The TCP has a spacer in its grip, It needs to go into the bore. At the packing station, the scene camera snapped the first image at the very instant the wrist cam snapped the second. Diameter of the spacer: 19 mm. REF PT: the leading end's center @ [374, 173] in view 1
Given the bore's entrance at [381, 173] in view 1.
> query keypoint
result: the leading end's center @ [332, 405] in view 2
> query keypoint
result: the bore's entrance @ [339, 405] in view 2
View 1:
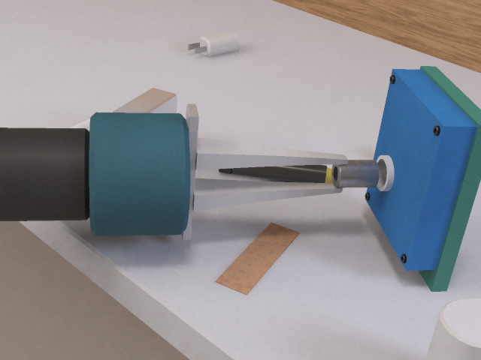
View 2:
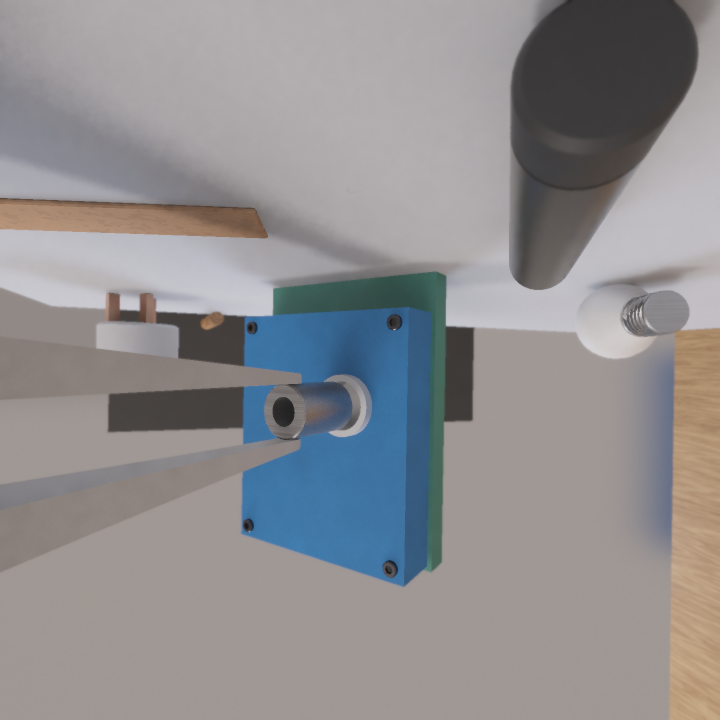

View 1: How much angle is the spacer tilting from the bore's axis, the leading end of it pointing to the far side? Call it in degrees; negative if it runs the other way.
+0.2
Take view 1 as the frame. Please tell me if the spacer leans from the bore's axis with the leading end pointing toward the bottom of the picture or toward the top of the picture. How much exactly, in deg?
up, 0.1°
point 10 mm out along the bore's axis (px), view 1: [367, 173]
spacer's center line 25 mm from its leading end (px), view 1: [339, 173]
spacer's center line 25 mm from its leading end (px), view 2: [288, 411]
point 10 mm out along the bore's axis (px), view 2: [324, 407]
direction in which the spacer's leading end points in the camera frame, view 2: [0.55, 0.01, 0.83]
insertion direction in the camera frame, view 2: [0.55, 0.01, 0.83]
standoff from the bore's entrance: 5.2 mm
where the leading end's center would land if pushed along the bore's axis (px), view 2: [339, 405]
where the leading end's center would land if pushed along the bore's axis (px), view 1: [381, 173]
